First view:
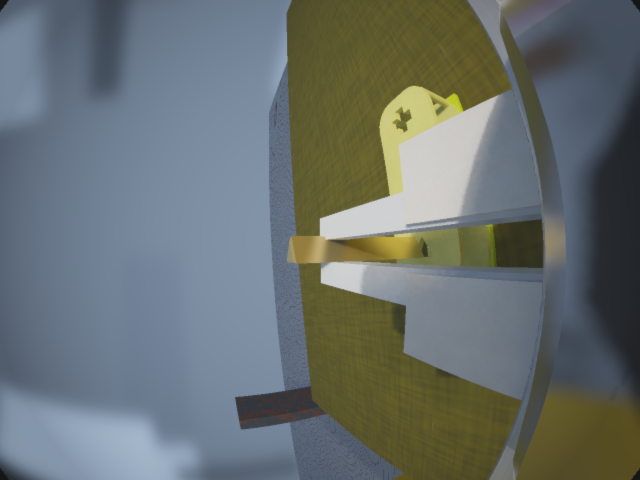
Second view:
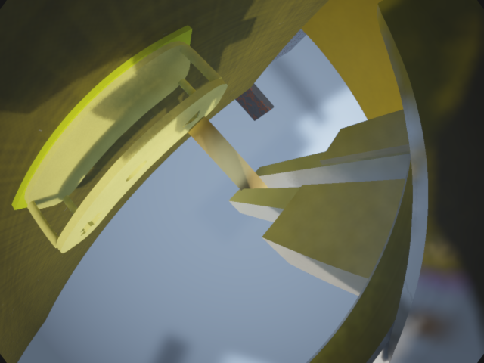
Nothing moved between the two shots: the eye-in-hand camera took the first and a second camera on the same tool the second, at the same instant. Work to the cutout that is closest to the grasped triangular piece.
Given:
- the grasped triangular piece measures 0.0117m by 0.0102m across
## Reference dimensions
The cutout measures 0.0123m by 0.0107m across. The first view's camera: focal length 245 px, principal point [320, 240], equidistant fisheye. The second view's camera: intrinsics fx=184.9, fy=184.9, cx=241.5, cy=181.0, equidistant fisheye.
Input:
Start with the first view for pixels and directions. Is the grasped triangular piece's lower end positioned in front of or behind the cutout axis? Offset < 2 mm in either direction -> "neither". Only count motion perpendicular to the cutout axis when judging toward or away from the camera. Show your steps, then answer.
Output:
The first view: tip at [416, 250], cutout at [422, 249]
The second view: tip at [196, 123], cutout at [193, 118]
Let g be the gap along the axis, d the offset away from the first view's camera, and s the offset downward in the first view
s ≈ 0.2 mm
In the first view it looks 3.0 mm out along the axis: 0.69 g + 0.73 d = 3.0
In the second view it looks 3.1 mm out along the axis: 0.98 g + 0.18 d + 0.06 s = 3.1
Solving: g = 2.9 mm, d = 1.4 mm
=> neither
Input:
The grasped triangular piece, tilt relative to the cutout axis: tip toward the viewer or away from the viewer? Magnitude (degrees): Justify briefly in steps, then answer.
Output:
Tip at [416, 250]
50 mm back along its center line: [326, 253]
If it were straight, that would be at [326, 253]
The difference has a component of 0.0 px away from the viewer
At about 1.03 px/mm, that's 0.0 / 1.03 = 0.0 mm
Its rear end leans asin(0.0 / 50) = 0° that way
=> 0°
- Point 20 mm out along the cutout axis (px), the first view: [393, 250]
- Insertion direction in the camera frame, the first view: [0.92, 0.00, 0.39]
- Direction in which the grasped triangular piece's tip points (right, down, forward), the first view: [0.92, 0.00, 0.39]
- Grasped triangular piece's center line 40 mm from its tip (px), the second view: [248, 180]
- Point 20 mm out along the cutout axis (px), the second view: [219, 147]
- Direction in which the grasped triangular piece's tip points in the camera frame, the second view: [-0.65, -0.72, -0.24]
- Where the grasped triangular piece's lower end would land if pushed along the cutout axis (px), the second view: [193, 119]
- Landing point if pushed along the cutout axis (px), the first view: [420, 250]
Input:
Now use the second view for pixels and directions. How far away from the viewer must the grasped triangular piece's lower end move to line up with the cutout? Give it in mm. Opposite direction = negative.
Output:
-1.4
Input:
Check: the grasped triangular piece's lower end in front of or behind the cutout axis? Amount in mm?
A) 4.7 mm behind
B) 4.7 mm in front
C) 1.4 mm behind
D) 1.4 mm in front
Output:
C
